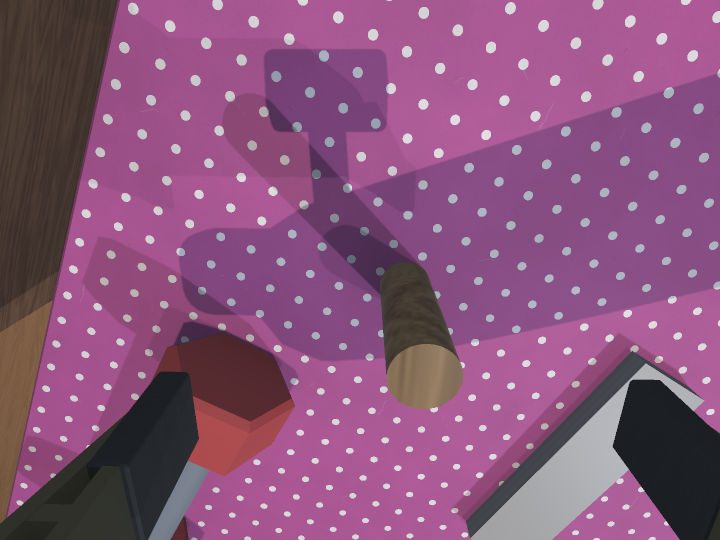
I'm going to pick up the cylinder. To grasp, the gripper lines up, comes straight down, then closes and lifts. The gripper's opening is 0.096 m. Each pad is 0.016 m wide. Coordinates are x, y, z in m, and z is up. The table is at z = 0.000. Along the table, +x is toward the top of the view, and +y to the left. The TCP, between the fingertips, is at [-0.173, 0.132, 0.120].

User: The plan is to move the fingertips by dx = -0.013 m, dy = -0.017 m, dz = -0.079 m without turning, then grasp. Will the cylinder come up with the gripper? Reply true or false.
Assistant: true
